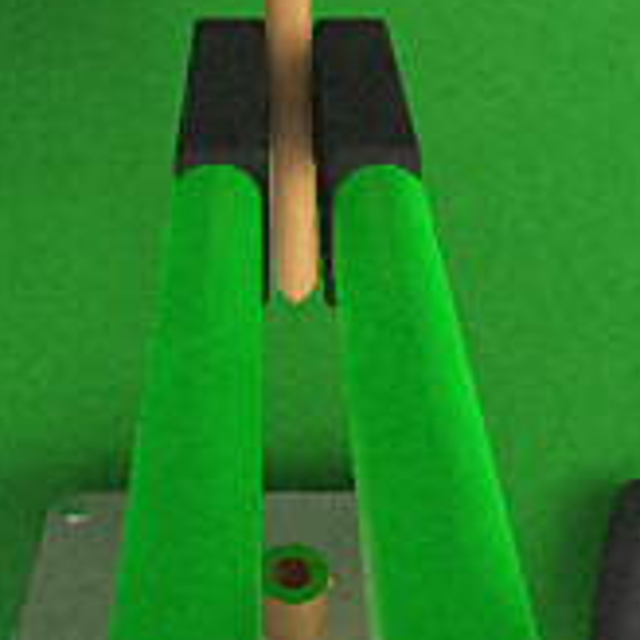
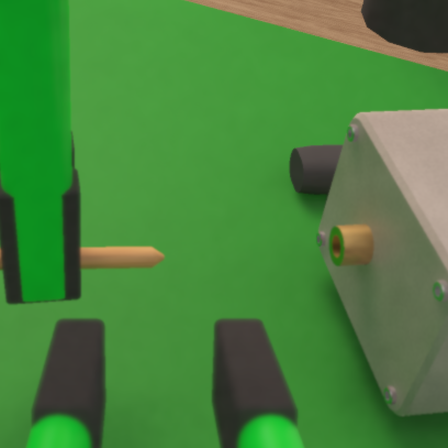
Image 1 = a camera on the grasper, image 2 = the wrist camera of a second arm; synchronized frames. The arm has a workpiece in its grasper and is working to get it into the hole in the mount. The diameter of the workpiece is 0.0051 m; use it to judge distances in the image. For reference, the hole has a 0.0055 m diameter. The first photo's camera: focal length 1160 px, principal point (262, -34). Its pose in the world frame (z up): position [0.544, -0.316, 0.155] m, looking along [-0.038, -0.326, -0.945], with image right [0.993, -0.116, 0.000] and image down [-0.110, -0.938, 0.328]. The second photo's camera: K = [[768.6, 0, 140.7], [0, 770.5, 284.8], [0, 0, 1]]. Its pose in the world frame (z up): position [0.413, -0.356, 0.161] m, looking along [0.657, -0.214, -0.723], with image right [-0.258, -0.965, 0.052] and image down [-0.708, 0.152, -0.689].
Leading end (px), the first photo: (296, 299)
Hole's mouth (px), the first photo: (292, 572)
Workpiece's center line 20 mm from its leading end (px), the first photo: (292, 166)
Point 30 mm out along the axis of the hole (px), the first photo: (294, 392)
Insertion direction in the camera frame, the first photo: [0.00, 0.94, 0.33]
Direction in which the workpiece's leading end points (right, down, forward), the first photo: [0.04, 0.90, 0.43]
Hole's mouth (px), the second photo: (336, 246)
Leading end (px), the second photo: (163, 257)
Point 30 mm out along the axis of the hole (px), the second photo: (219, 253)
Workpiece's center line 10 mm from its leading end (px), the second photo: (123, 257)
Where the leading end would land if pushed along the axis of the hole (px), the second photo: (336, 246)
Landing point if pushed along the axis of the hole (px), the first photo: (293, 572)
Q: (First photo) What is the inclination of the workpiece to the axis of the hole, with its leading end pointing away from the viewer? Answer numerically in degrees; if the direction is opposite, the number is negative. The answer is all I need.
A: 6
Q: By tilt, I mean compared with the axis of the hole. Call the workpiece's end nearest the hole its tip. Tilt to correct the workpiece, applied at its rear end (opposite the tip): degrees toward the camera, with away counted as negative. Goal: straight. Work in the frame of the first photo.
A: -6°
